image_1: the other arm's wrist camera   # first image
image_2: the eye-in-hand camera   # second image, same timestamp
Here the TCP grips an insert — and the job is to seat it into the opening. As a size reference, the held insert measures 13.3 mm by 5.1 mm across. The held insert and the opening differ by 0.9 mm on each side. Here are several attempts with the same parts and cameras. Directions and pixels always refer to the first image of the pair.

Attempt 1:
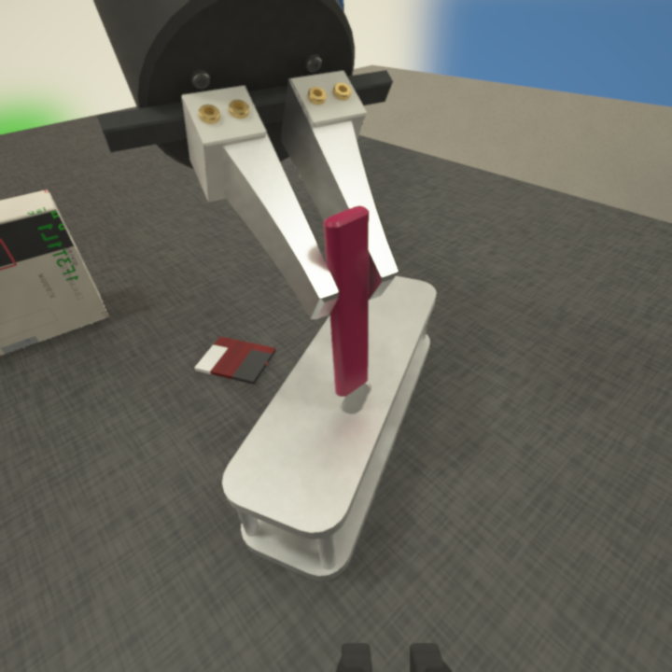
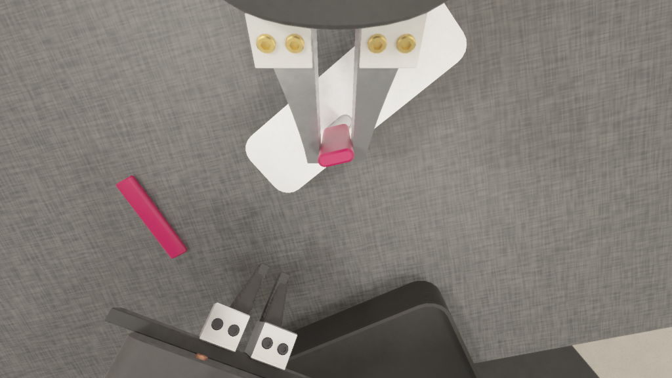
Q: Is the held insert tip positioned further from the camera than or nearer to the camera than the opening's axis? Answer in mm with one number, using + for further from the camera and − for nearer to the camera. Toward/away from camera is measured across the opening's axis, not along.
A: -1.3
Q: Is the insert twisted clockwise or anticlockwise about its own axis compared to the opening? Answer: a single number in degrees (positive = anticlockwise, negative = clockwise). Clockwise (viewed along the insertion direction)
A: -26
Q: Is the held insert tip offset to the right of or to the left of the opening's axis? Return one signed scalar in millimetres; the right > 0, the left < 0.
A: -1.1
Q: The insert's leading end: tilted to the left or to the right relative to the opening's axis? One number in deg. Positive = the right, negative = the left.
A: 0
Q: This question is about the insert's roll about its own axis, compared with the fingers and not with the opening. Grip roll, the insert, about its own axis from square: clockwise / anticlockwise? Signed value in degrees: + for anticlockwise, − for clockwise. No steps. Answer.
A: 13

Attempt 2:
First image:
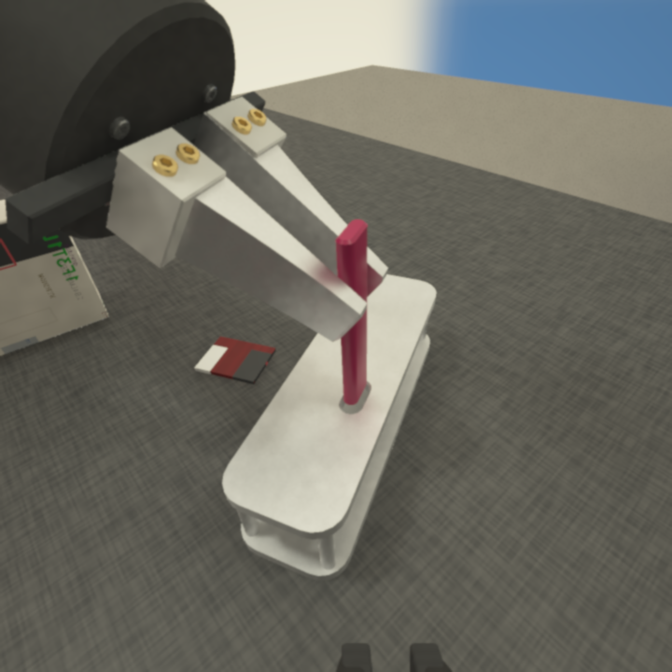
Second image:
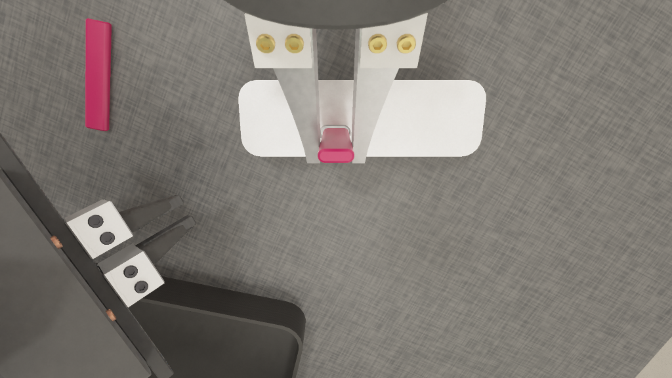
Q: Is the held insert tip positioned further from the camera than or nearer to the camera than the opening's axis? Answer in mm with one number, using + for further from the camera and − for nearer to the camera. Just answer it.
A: 0.6
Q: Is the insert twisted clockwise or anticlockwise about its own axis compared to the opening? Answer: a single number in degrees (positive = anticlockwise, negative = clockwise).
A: 0
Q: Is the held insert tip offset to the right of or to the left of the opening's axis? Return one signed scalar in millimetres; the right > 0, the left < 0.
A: 0.0
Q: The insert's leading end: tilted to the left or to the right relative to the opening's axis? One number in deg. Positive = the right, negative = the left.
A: 0
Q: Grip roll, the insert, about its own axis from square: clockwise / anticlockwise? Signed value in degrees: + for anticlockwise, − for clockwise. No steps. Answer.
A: 0

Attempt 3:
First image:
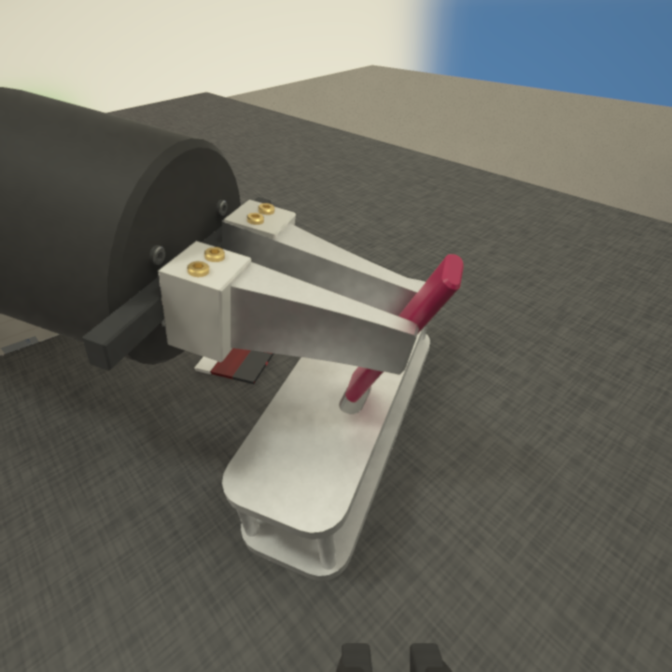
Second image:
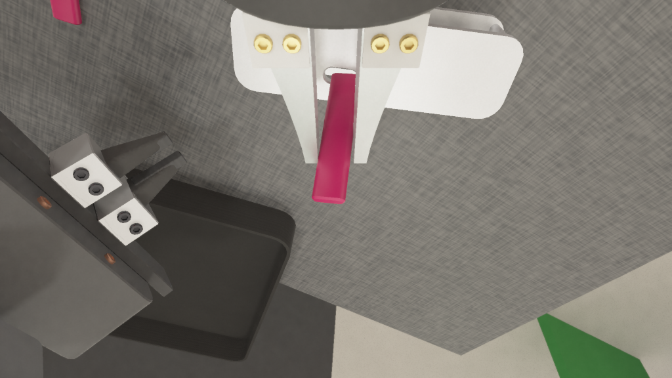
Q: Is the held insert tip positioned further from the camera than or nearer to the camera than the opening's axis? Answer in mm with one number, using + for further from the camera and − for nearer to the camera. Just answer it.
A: 2.7
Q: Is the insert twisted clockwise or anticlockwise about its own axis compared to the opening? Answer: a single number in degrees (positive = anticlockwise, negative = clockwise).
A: 7
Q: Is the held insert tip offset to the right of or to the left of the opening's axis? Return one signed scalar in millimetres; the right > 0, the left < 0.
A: -0.3
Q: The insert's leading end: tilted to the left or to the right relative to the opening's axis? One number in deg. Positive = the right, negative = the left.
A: -24
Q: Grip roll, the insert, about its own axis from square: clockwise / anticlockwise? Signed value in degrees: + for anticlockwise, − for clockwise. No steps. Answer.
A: 3
